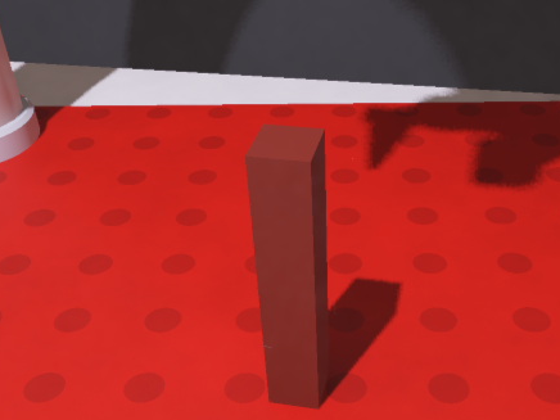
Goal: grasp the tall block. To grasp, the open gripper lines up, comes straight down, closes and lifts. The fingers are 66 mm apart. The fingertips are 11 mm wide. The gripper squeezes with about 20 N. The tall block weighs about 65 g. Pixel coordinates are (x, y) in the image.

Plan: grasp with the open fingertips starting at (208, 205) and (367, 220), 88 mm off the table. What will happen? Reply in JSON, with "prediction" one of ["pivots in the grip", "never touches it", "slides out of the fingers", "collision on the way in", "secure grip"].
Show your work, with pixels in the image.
Way in: clear.
The fingers overlap it by 39 mm from their tips.
Width at the pads: 24 mm
Once gripped, the pads press on it head-on.
Weight: about 65 g
Center of mass: (293, 281), 11 mm horizontally from the middle of where it's gripped
The pads can hold that.
Answer: {"prediction": "secure grip"}
